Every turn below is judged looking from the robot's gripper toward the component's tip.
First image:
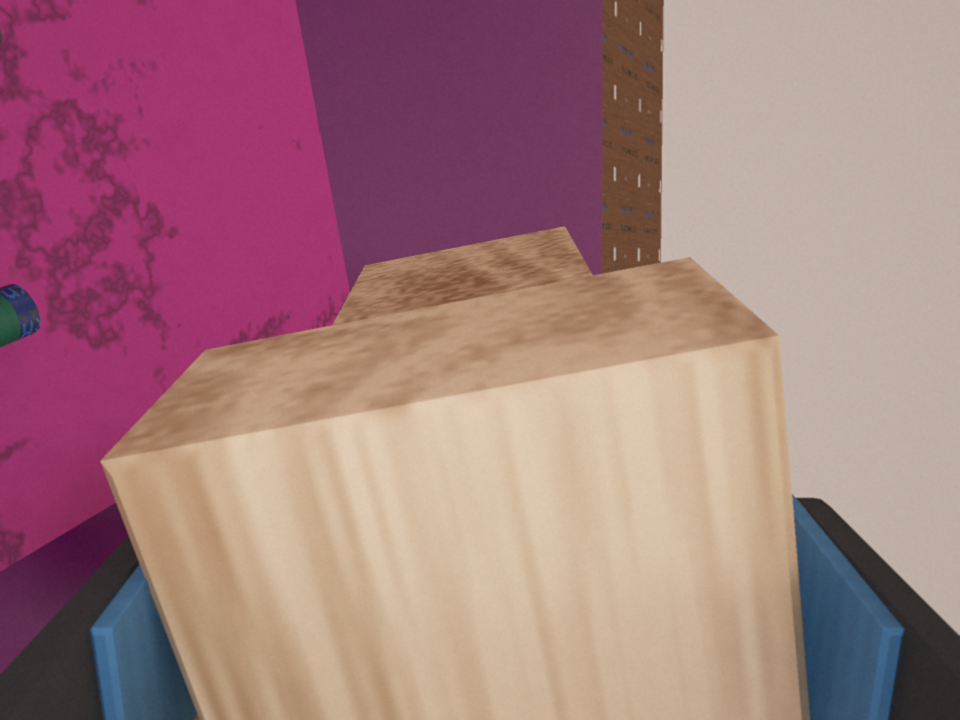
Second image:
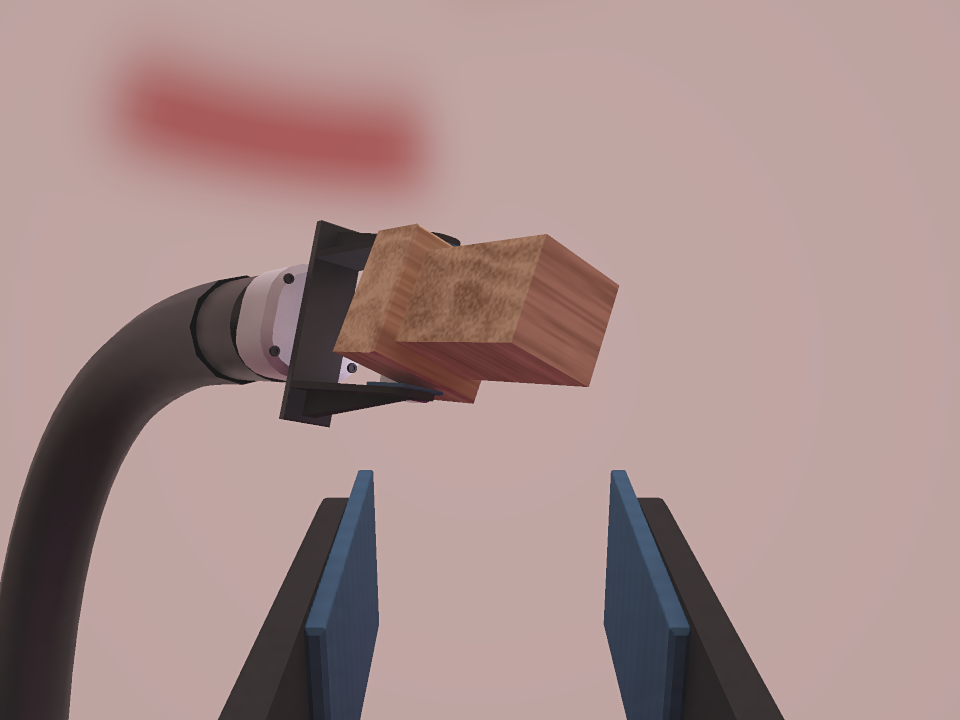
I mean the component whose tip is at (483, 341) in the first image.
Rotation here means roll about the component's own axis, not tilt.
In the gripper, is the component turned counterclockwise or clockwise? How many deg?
counterclockwise, 11°
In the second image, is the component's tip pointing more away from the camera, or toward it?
toward
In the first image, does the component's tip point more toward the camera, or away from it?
away
